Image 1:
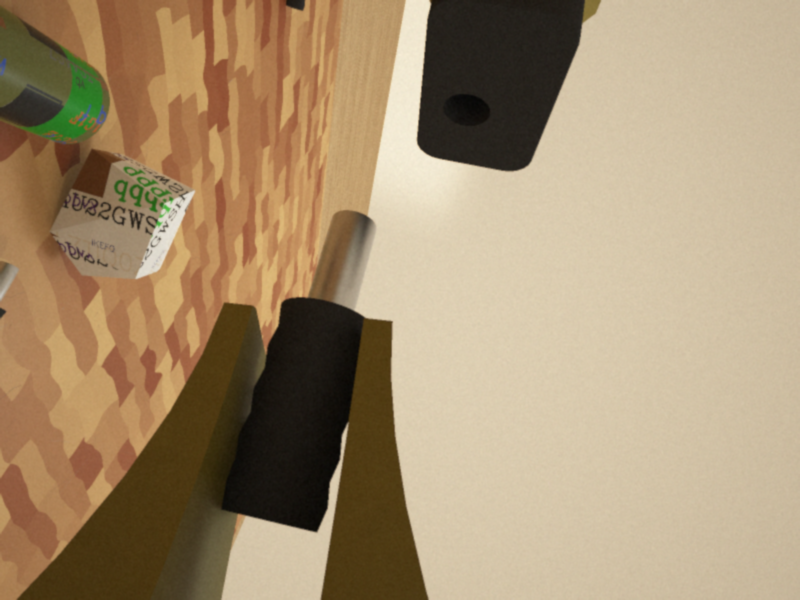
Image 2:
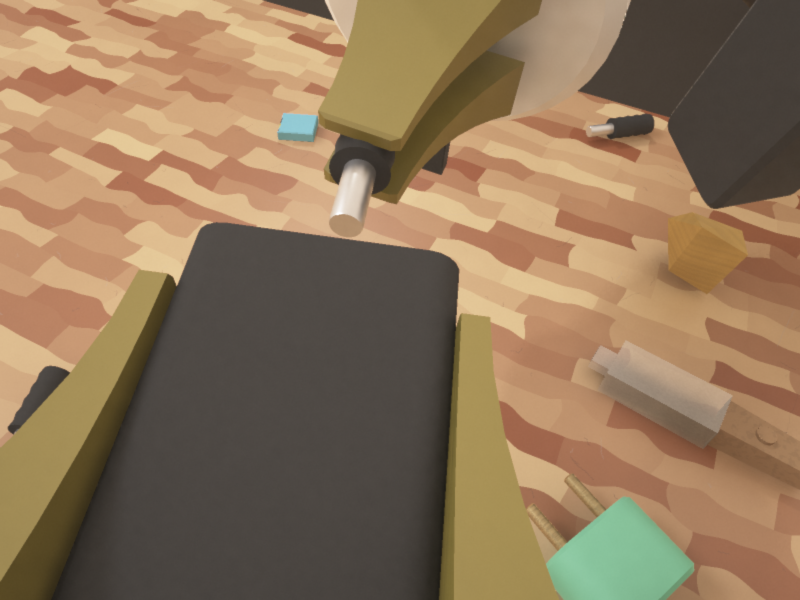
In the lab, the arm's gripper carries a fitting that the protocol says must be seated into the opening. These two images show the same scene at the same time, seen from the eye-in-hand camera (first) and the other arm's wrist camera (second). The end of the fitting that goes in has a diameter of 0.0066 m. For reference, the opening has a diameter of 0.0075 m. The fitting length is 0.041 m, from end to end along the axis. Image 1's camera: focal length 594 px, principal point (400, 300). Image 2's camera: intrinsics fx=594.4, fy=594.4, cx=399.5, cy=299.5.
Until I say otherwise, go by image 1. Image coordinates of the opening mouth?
(466, 110)

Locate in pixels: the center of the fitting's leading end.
(354, 222)

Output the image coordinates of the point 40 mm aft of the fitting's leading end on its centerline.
(270, 513)

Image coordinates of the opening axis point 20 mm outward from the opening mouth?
(444, 220)

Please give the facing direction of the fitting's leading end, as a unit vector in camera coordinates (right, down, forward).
[0.22, -0.90, 0.39]

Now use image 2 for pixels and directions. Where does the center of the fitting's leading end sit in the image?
(345, 225)

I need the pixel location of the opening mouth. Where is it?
(309, 289)

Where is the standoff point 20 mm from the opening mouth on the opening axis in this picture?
(332, 192)

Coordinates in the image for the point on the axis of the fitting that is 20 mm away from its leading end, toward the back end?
(364, 155)

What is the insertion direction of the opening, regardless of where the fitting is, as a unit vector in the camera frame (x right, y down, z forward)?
[-0.11, 0.81, -0.57]

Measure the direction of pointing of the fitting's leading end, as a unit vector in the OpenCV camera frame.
[-0.14, 0.80, -0.59]

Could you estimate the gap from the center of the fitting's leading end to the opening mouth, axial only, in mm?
24.0 mm

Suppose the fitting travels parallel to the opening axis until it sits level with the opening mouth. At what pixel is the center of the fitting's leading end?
(322, 335)

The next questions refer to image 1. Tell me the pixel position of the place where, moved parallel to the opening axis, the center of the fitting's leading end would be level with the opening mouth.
(389, 89)

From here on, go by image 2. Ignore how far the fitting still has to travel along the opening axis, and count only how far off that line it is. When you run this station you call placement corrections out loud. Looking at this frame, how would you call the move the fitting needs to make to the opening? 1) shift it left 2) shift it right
1

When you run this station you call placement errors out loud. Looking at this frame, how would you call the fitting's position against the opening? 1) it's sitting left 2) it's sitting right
2

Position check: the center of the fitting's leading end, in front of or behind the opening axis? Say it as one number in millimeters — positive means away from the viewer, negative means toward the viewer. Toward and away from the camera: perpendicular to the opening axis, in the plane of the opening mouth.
12.1

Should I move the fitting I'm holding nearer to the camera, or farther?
I should move it nearer.

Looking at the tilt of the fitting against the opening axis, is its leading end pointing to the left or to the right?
left

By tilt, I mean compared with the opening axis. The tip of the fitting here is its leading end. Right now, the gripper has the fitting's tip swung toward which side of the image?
Left

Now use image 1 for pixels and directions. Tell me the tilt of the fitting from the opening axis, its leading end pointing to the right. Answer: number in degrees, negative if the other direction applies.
1

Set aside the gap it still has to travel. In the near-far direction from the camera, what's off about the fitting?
It's too near the camera.

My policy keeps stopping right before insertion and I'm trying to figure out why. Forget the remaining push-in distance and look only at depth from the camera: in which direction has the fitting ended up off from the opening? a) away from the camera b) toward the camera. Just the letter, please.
b
